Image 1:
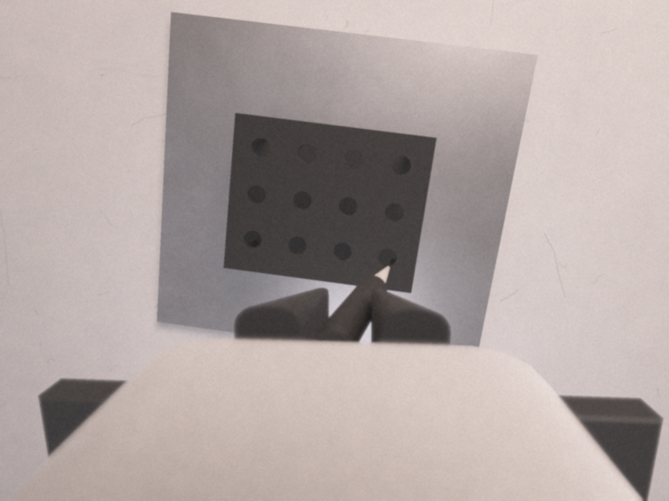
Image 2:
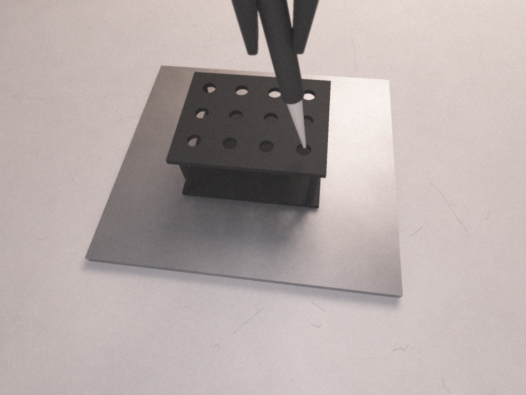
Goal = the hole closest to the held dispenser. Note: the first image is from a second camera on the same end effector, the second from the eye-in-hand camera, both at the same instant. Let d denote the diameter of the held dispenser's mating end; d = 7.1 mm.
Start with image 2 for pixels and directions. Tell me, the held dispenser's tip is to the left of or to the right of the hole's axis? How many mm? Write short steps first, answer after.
Tip at (304, 146), hole at (303, 149)
Gap along the axis ≈ 6.4 mm
Pushed straight in, it lands at (303, 154)
Its miss has a component of 0.7 px right
Scale that way ≈ 1.9 px/mm
Offset = 0.7 / 1.9 = 0.4 mm
=> 0.4 mm right
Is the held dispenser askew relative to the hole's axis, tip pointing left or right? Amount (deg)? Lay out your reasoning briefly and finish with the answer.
Tip at (304, 146)
50 mm back along its center line: (286, 68)
If it were straight, that would be at (313, 66)
The difference has a component of 26.7 px left
At about 2.61 px/mm, that's 26.7 / 2.61 = 10.2 mm
Its tail end leans asin(10.2 / 50) = 12° that way, so its tip points right
=> 12° right
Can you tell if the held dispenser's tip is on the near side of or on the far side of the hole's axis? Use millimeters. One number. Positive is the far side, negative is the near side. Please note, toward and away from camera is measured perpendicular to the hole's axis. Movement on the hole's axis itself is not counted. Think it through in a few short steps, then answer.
Image 2: tip at (304, 146), hole at (303, 149)
Image 1: tip at (388, 267), hole at (387, 257)
Let g be the gap along the axis, d the offset away from image 2's camera, and s the offset to the right in image 2
s ≈ 0.4 mm
In image 2 it looks 1.3 mm out along the axis: 0.6 g + 0.8 d = 1.3
In image 1 it looks 4.3 mm out along the axis: 0.21 g - 0.89 d + 0.41 s = 4.3
Solving: g = 6.4 mm, d = -3.1 mm
=> -3.1
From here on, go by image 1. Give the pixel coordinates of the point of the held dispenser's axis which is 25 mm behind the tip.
(378, 281)
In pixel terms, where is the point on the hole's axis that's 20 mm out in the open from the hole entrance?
(390, 267)
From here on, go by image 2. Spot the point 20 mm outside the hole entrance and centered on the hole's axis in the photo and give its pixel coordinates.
(306, 124)
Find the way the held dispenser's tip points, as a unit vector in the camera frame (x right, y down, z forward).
[0.24, 0.48, 0.84]
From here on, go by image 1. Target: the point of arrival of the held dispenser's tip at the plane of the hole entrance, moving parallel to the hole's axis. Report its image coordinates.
(387, 264)
